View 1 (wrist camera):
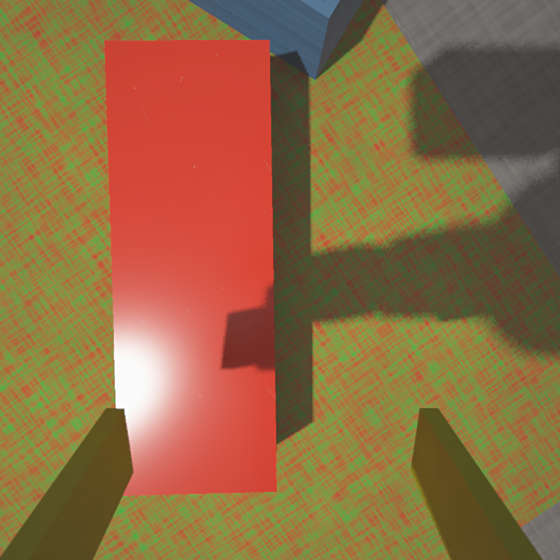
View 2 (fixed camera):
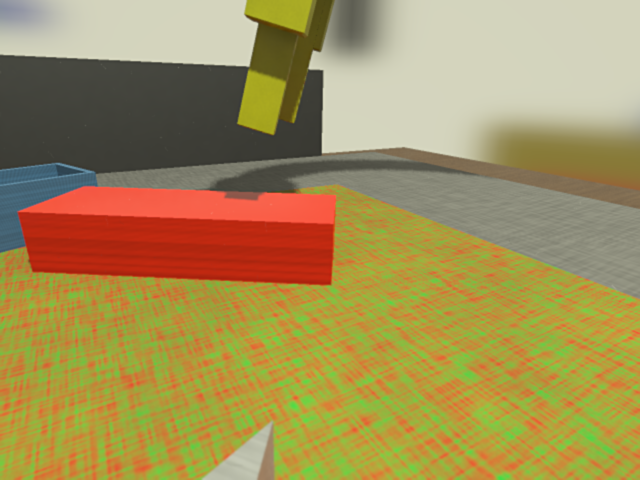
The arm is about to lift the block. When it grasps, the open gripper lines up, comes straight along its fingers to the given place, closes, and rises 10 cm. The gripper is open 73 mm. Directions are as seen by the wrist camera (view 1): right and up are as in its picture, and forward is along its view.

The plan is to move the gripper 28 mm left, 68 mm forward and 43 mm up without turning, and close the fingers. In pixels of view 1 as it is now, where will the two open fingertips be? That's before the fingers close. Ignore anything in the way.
[132, 274] and [295, 275]

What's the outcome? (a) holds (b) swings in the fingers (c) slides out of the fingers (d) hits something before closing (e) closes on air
a

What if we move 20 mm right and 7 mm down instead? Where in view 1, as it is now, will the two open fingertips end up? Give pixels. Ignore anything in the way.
[210, 467] and [493, 466]

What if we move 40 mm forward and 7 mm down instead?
[176, 409] and [373, 409]
